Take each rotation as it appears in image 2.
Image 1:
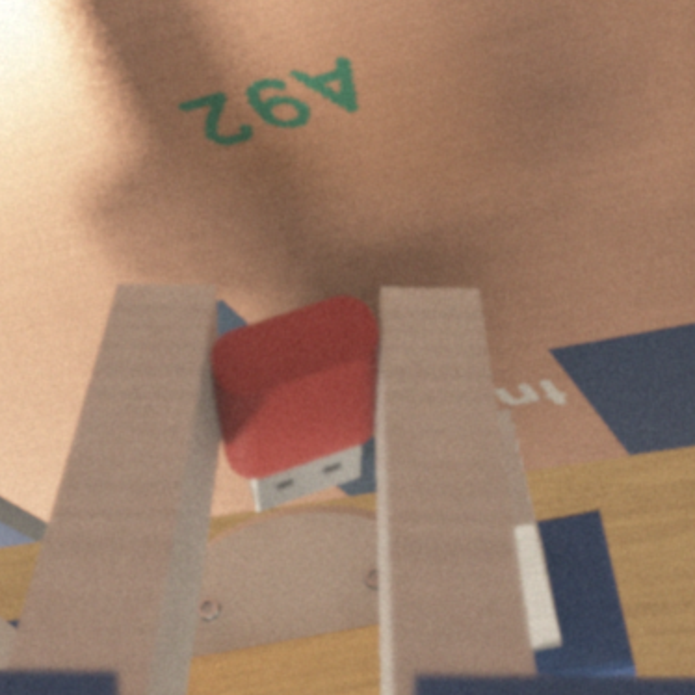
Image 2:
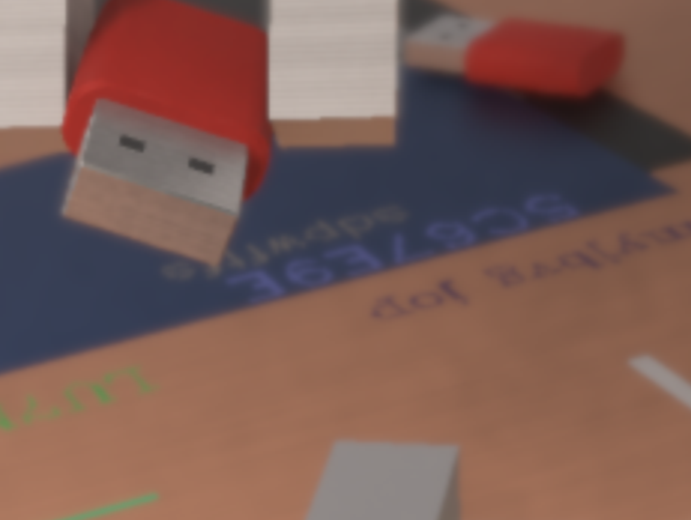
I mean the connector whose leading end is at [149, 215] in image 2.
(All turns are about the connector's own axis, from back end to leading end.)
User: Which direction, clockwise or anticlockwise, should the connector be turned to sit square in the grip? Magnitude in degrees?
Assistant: Anticlockwise, 21°
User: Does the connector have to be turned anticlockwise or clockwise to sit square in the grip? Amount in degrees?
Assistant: Anticlockwise, 21°
